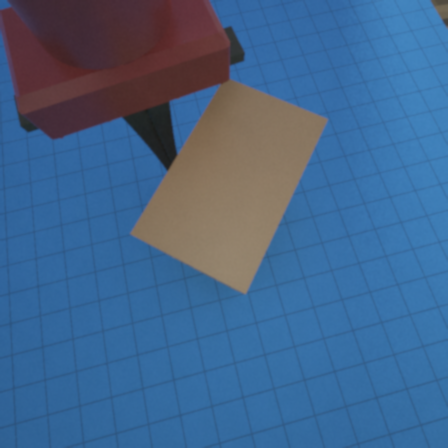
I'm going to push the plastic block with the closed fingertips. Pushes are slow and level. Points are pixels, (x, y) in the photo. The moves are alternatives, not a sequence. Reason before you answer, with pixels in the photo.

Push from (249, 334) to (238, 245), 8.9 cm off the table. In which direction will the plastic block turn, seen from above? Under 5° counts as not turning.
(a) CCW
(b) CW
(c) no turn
Center of mass: (232, 204)
Looking along the push, its line passes 0.2 cm left of the center of mass.
That leaves almost no lever to turn it.
Answer: c

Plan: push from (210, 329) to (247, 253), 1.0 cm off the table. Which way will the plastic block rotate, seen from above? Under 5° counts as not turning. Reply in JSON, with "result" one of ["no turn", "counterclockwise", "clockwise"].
Center of mass: (232, 204)
Looking along the push, its line passes 2.4 cm right of the center of mass.
Pushing on the right turns it counterclockwise.
Answer: {"result": "counterclockwise"}
